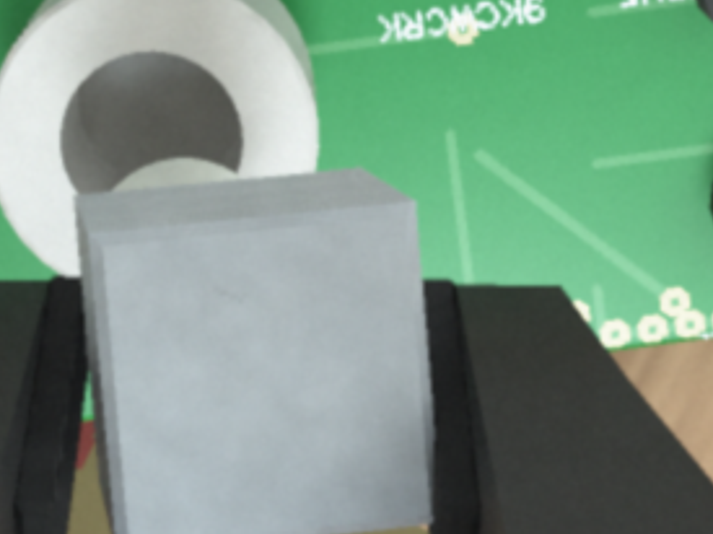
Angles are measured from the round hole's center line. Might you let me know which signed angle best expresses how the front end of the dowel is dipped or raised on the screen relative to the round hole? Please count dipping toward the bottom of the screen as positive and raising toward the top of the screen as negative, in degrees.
+7°
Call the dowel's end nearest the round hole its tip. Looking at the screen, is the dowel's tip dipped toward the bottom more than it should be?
Yes
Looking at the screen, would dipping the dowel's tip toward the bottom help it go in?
No
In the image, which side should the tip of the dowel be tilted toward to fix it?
Right
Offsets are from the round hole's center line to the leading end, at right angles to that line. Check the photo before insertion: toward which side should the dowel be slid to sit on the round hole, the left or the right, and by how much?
The left, 2.2 mm
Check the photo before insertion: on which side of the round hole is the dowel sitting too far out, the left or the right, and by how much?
The right, 2.2 mm
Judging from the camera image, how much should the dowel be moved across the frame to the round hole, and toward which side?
2.2 mm toward the left
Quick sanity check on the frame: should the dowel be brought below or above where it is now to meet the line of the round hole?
Above
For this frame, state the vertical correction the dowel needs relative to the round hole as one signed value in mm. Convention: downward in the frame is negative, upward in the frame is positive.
+4.5 mm
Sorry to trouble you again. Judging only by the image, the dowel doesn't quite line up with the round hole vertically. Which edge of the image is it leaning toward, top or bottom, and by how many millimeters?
Bottom, 4.5 mm
